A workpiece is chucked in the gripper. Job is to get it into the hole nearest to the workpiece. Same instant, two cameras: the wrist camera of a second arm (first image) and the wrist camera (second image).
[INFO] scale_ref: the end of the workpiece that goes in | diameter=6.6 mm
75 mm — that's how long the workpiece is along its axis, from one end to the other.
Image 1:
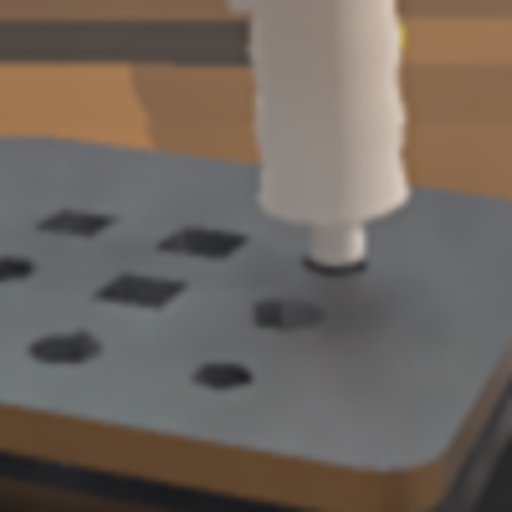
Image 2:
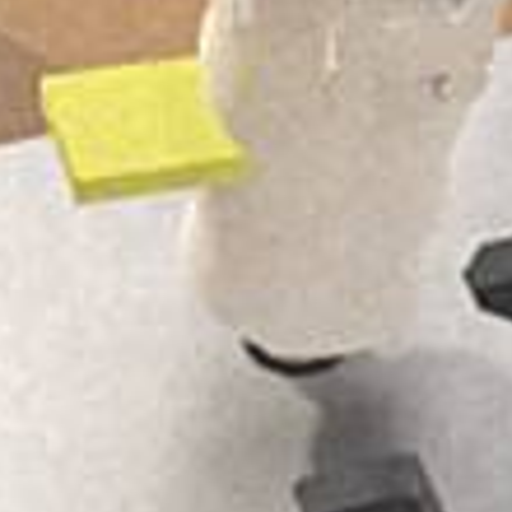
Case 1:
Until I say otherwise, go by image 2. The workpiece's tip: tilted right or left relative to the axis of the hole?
Left
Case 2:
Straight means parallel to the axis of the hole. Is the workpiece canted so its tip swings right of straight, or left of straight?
Left
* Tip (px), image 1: (336, 255)
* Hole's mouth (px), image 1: (335, 262)
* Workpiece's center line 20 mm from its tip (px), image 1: (328, 101)
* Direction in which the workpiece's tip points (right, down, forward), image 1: [0.03, 0.96, 0.29]
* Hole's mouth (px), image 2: (296, 334)
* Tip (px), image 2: (293, 327)
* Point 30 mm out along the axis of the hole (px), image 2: (296, 21)
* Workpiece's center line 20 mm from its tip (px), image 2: (327, 137)
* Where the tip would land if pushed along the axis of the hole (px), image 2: (293, 335)
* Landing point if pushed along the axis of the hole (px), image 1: (336, 261)
